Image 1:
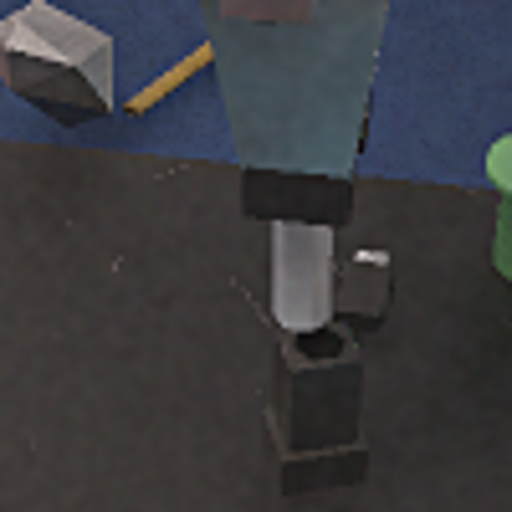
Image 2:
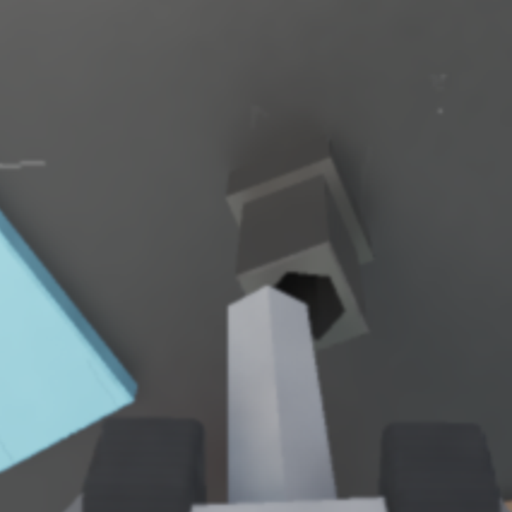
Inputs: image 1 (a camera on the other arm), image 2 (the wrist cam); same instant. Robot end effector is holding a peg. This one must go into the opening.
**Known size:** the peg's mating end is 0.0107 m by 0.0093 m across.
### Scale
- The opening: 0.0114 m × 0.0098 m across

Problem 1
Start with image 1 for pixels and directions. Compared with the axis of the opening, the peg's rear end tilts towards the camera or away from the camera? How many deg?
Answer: Away, 3.6°
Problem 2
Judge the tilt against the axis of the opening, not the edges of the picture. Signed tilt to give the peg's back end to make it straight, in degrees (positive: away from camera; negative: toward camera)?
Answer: -3.6°
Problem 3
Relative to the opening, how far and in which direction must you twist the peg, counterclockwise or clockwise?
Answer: Twist it 23.3° counterclockwise.
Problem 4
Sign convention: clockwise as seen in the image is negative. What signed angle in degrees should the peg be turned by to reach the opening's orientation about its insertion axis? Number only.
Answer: 23.3
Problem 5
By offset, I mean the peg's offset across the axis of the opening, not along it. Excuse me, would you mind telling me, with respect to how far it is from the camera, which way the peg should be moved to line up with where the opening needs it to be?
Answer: Farther from the camera
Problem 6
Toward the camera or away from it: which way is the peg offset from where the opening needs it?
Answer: Toward
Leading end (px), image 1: [301, 316]
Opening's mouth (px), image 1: [319, 343]
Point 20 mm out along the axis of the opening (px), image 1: [323, 260]
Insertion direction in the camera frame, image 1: [-0.01, 0.75, 0.66]
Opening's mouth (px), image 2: [303, 306]
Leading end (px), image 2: [266, 325]
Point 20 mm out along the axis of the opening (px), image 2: [306, 400]
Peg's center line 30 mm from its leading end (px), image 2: [280, 499]
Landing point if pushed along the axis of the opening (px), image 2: [268, 284]
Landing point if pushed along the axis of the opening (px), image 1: [300, 356]
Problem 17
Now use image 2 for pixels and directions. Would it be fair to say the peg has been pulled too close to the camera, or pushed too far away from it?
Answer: pulled
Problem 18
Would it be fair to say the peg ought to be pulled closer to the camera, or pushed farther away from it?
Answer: pushed
